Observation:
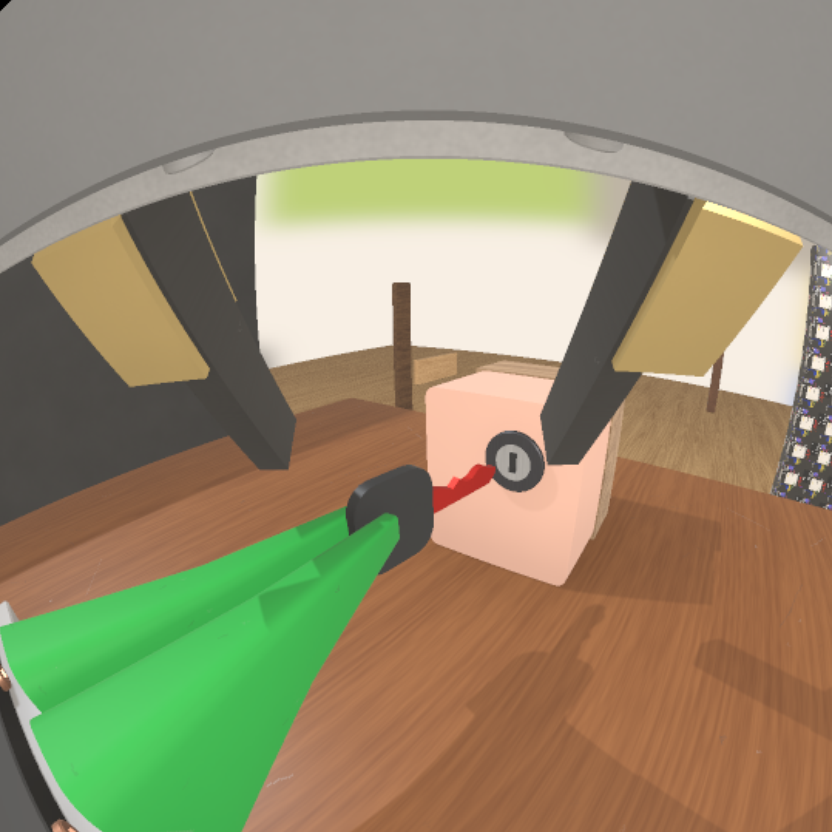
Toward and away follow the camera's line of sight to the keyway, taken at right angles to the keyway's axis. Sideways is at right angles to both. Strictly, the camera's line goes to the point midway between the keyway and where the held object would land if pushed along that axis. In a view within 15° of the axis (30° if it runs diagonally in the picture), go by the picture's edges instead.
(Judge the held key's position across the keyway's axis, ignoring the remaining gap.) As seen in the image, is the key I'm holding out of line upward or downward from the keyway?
upward

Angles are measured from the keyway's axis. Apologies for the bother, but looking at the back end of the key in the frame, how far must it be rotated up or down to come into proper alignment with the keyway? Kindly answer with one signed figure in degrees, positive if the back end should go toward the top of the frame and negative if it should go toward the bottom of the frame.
-6°

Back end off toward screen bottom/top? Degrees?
Toward screen top, 6°

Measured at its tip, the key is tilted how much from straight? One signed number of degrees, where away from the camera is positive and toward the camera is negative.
-6°

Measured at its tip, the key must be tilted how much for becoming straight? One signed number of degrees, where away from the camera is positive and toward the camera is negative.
+6°

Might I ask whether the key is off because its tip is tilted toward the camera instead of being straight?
Yes
